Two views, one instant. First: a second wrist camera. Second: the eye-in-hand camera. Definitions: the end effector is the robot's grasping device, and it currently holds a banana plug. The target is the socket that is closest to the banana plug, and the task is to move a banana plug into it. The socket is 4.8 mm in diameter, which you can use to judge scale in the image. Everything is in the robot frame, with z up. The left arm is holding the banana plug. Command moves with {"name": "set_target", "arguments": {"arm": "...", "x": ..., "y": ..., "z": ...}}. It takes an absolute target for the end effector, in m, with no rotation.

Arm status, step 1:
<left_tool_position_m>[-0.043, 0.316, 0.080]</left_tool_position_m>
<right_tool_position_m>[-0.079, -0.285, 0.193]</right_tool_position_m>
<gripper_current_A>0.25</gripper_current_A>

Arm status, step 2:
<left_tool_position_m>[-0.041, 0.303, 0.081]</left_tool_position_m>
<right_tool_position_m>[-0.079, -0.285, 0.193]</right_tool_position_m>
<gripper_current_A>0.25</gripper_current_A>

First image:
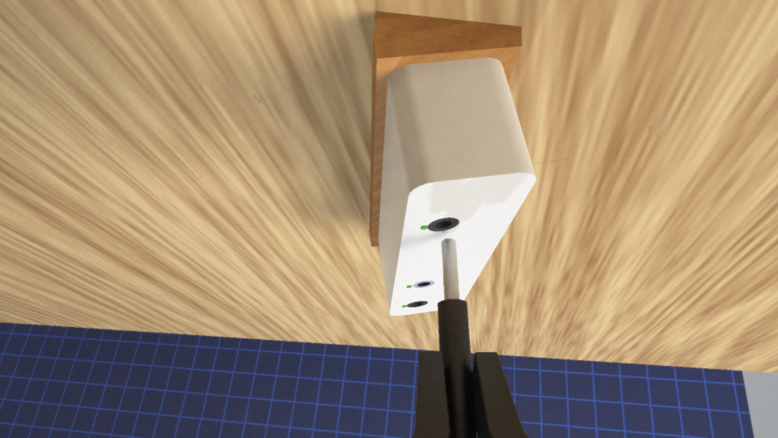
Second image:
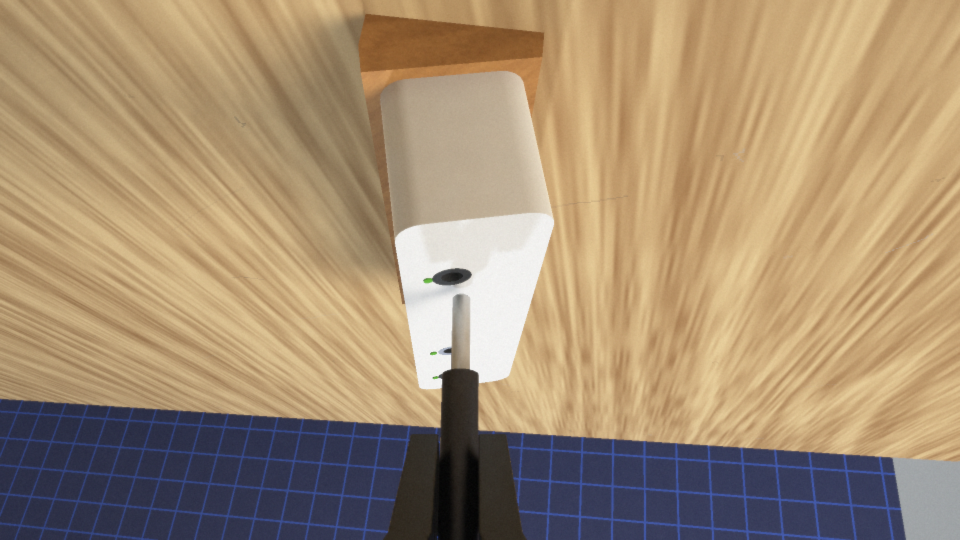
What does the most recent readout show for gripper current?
0.25 A
